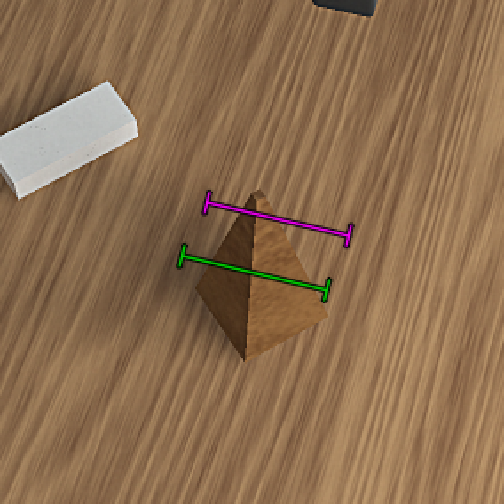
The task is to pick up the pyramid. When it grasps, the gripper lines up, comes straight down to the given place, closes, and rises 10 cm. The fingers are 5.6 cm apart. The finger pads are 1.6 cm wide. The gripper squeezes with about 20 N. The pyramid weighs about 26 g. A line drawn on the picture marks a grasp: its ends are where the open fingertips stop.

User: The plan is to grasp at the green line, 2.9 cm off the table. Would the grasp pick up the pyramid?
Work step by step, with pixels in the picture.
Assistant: Open fingertips: [182, 255] and [326, 290]
Way in: clear.
The fingers overlap it by 5.2 cm from their tips.
Width at the pads: 3.6 cm
Once gripped, the pads press on it about 15° from head-on.
Weight: about 26 g
Center of mass: [260, 275], 0.2 cm horizontally from the middle of where it's gripped
The pads can hold that.
Answer: Yes
